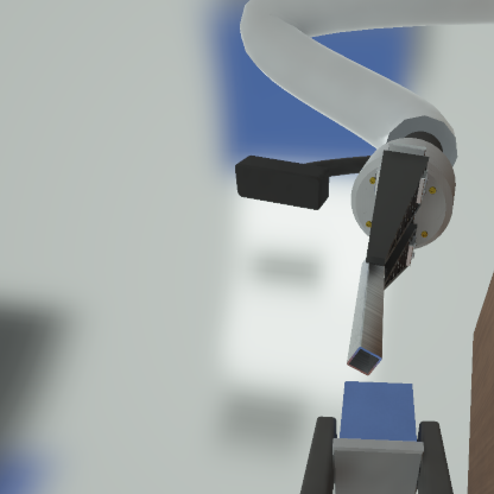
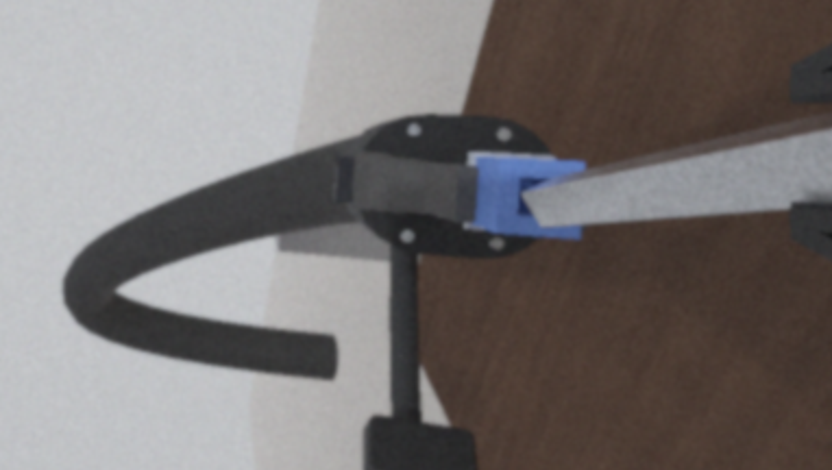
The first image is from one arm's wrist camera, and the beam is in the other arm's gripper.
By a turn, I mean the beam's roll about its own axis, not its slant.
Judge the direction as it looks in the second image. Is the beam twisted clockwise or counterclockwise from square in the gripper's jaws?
counterclockwise
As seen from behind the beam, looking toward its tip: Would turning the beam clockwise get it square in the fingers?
yes
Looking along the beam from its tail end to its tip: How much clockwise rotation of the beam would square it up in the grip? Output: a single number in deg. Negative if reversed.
27
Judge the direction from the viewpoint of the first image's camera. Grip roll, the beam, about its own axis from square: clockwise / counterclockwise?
clockwise
